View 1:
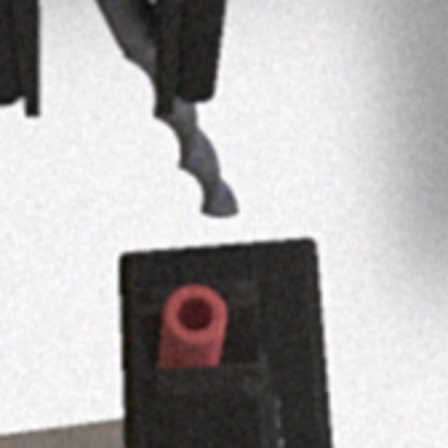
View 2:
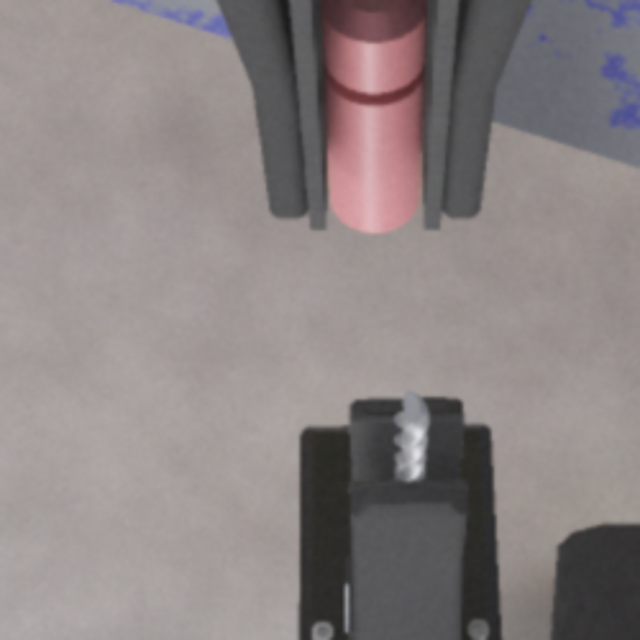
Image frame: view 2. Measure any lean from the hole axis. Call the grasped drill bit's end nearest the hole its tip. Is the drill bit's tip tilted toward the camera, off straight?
Yes.
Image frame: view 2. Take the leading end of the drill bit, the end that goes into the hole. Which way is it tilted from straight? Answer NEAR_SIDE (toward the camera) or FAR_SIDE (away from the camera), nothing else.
NEAR_SIDE
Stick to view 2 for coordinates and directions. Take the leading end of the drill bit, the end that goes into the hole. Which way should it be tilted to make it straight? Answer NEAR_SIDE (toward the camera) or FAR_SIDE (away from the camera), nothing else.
FAR_SIDE
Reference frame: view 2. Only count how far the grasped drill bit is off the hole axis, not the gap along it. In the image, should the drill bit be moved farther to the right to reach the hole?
No
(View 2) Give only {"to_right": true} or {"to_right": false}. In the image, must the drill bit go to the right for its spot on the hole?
{"to_right": false}
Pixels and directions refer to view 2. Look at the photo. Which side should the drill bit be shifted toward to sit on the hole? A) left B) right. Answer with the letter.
A
